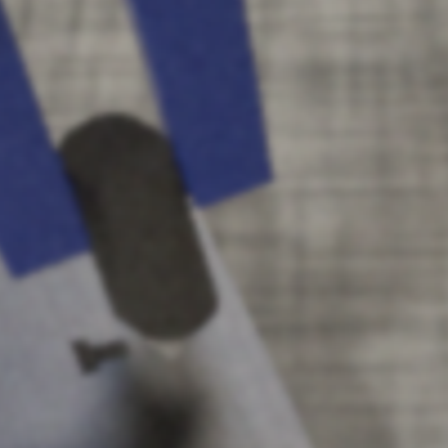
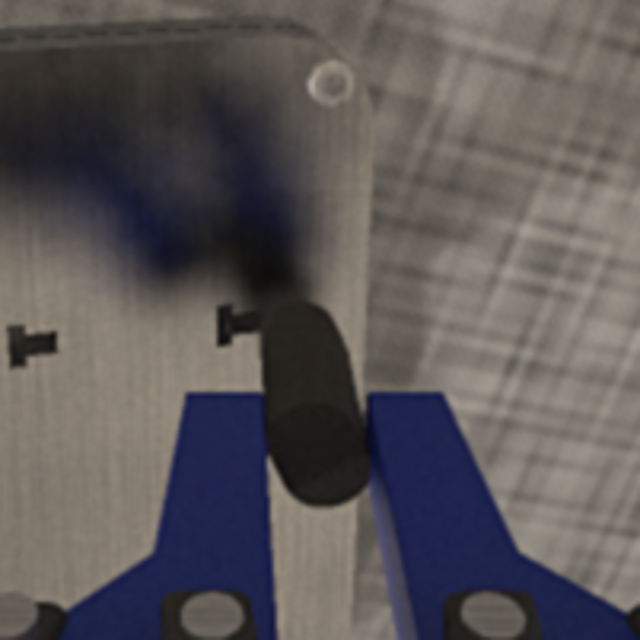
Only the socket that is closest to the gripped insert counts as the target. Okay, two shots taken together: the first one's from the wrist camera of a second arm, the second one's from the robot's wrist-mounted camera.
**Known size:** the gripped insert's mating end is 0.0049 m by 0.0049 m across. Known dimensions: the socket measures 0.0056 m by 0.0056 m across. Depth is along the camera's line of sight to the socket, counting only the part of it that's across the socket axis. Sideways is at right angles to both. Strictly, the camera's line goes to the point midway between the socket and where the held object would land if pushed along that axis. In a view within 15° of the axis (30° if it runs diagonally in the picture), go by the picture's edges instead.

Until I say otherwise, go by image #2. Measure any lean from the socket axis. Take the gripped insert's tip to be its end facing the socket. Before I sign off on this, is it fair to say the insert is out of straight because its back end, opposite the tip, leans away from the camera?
No
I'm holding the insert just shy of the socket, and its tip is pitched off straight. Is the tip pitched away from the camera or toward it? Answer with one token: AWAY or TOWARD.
AWAY
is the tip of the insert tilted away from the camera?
yes
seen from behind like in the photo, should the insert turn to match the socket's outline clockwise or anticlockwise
clockwise
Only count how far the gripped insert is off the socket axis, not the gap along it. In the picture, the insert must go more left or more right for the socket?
More left
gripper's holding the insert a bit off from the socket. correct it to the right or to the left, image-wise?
to the left
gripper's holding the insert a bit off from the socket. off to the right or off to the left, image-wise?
to the right
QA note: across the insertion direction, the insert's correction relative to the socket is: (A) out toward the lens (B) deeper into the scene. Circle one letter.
A
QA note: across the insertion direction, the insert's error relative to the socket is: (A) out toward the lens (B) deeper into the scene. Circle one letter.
B
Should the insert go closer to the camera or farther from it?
Closer
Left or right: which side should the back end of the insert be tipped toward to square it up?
Right
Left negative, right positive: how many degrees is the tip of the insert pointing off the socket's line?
10°
